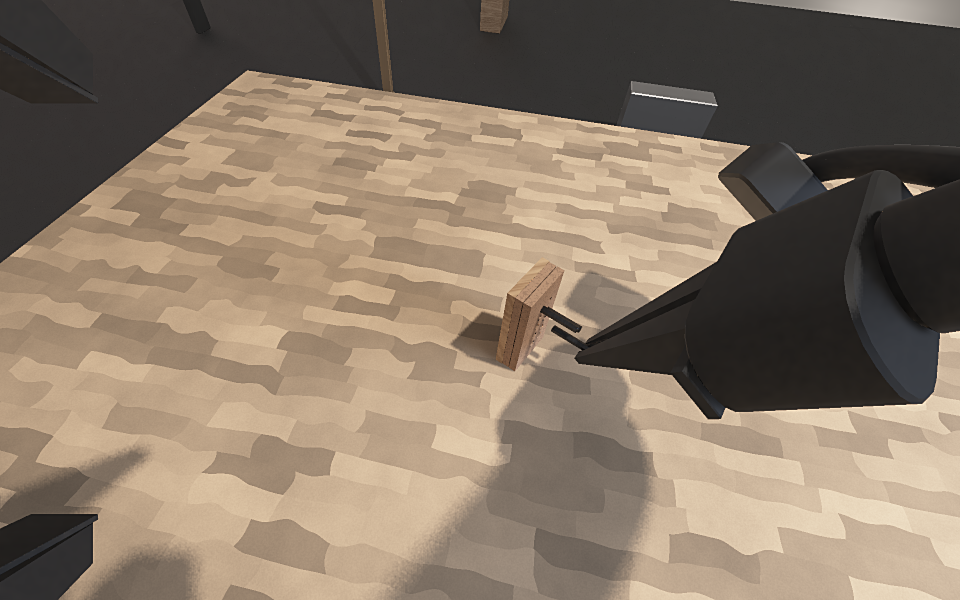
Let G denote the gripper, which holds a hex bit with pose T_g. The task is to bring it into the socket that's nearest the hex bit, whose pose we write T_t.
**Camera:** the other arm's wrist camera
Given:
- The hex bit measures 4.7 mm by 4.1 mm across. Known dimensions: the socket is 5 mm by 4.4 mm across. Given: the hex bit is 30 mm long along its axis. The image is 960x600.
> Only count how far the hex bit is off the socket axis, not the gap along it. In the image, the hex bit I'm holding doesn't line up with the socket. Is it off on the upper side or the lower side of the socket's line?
lower
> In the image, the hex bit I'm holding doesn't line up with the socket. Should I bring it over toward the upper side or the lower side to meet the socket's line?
upper
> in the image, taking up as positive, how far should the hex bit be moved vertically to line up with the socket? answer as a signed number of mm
+1.0 mm
